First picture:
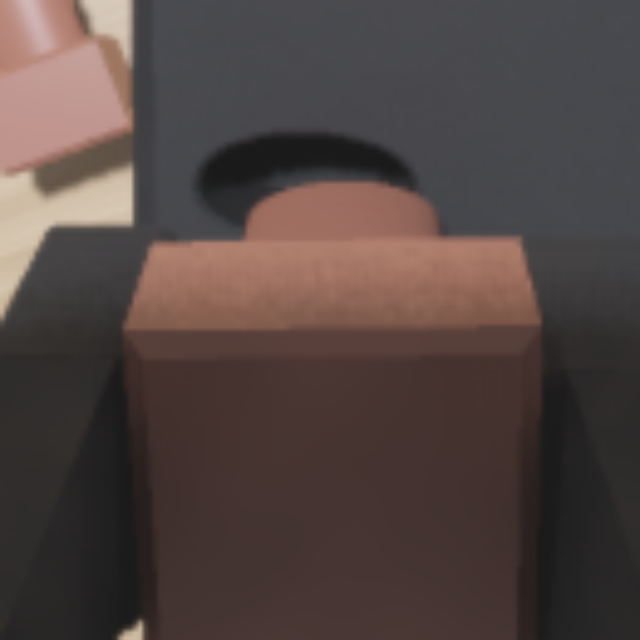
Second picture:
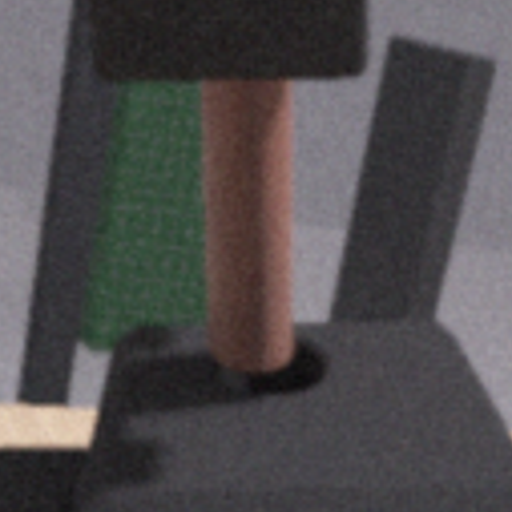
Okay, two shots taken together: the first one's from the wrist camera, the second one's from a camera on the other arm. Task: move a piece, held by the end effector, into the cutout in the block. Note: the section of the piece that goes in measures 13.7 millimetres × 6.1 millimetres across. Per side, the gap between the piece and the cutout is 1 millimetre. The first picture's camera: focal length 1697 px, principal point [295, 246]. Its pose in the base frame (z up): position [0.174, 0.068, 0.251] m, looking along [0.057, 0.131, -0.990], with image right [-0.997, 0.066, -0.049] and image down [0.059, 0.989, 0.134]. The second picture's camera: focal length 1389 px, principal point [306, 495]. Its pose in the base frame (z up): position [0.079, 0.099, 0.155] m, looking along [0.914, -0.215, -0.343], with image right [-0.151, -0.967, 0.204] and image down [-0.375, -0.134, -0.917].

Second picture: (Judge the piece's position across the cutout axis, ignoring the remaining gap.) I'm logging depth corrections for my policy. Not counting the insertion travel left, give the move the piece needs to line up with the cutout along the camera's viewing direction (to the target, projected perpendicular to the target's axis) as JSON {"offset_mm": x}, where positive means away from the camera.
{"offset_mm": 3}

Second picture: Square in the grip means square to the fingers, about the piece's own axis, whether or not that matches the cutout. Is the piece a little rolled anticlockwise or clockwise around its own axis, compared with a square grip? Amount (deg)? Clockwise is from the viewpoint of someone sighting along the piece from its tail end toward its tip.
Anticlockwise, 2.4°

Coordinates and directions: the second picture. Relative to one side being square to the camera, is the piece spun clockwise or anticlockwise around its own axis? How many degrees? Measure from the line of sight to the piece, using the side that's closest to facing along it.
Anticlockwise, 3.6°

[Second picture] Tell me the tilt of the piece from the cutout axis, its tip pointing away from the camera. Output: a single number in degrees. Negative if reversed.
0.0

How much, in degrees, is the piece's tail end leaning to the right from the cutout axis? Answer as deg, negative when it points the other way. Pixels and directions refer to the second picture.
0.0

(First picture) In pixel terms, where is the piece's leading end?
[343, 220]

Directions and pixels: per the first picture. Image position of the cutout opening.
[306, 189]

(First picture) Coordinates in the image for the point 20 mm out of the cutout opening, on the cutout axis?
[297, 287]

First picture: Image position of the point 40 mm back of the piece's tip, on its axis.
[336, 477]

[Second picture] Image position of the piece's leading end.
[250, 349]

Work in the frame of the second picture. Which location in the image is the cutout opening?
[271, 361]

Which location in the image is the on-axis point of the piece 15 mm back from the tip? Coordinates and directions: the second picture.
[247, 141]

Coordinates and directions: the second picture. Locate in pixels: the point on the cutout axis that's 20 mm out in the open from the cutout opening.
[269, 89]

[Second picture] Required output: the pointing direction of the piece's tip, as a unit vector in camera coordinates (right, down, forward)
[0.00, 0.93, 0.38]

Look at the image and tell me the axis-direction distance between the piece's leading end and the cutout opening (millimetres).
2 mm

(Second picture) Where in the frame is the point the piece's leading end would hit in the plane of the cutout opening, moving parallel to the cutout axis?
[250, 372]

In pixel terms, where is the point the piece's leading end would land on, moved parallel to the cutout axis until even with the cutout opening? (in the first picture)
[343, 212]
